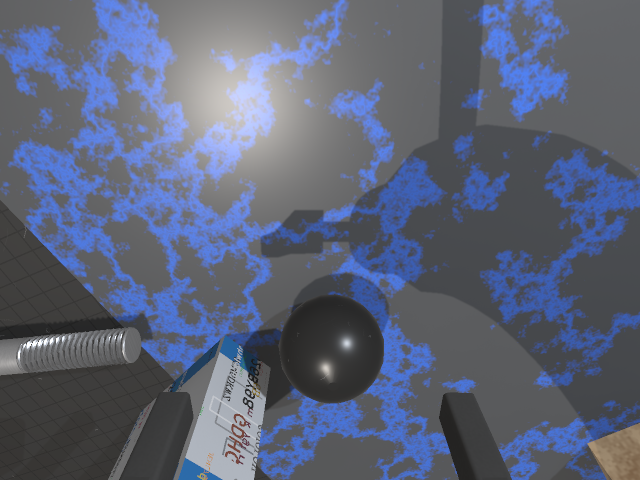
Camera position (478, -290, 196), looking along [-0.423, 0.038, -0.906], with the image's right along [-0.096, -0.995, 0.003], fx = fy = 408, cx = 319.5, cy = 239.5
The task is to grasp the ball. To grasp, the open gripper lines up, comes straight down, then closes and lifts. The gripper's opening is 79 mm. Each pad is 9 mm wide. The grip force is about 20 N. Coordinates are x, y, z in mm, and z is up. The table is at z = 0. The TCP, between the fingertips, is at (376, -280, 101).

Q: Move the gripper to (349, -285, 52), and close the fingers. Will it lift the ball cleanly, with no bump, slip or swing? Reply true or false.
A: false

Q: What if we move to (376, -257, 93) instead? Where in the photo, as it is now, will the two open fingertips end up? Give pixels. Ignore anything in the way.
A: (133, 390) and (366, 391)

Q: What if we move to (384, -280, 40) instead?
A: (226, 282) and (403, 283)

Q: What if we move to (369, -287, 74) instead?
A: (236, 361) and (441, 362)

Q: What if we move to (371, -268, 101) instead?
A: (161, 417) and (404, 418)

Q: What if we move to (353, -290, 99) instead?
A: (238, 446) and (466, 446)
